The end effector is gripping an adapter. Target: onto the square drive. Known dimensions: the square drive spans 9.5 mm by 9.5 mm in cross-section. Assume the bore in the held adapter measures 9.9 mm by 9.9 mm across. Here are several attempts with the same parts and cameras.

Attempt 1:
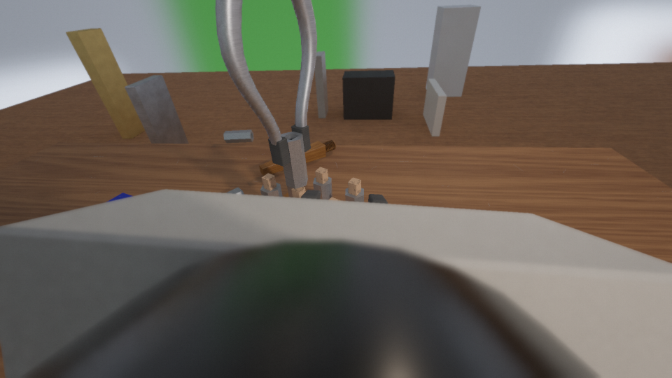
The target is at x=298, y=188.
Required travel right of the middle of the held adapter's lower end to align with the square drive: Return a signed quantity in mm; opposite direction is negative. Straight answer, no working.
0.0
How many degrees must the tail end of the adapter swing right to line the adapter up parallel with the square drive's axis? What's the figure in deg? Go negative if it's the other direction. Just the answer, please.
0
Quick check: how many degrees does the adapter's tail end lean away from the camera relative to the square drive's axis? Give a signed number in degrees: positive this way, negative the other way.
0
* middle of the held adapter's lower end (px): x=297, y=182
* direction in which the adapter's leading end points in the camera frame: [0.04, 0.81, 0.58]
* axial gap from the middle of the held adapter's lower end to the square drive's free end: 6.4 mm

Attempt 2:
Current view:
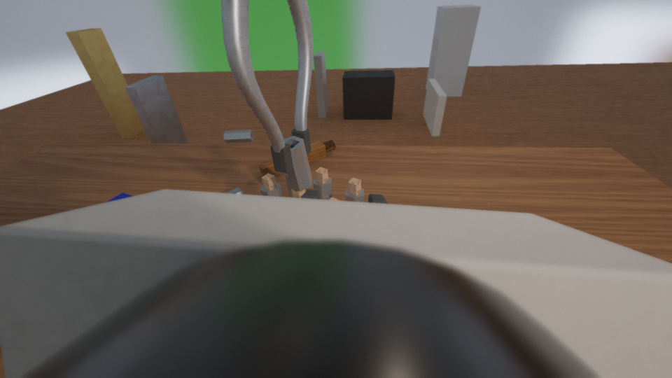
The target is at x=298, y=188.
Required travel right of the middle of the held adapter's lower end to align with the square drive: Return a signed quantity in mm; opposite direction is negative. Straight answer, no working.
-4.2
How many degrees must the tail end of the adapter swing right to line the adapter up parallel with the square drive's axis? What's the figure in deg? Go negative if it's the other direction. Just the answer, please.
+5
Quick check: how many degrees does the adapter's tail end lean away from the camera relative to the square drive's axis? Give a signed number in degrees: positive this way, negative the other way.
-9
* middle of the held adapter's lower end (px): x=302, y=183
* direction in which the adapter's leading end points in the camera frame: [0.10, 0.69, 0.72]
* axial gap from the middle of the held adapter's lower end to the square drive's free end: 4.5 mm

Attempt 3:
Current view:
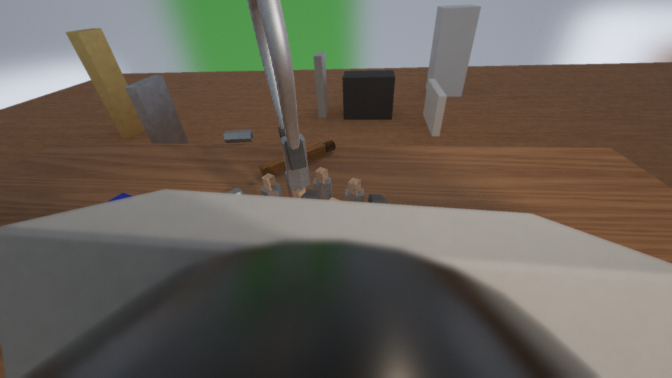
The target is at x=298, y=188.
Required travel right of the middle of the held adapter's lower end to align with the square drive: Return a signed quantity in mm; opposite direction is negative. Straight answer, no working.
-1.4
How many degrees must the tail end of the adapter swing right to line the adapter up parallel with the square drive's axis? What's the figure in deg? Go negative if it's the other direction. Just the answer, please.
0
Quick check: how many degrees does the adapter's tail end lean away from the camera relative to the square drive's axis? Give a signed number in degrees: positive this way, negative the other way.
-3
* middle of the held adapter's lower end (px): x=299, y=183
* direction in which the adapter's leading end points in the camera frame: [0.03, 0.78, 0.62]
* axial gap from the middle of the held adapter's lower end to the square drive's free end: 6.2 mm

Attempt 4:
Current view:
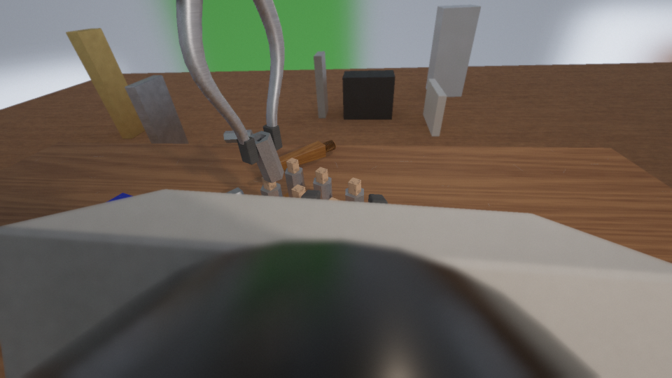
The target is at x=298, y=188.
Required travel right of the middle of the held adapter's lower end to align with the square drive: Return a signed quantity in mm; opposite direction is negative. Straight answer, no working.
+20.1
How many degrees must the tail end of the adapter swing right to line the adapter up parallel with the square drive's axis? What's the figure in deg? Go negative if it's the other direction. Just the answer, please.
+8
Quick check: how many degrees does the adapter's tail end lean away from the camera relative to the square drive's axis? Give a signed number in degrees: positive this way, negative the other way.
-7
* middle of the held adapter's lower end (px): x=274, y=176
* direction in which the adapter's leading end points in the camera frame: [0.14, 0.71, 0.69]
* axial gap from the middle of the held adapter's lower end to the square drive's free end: 1.7 mm
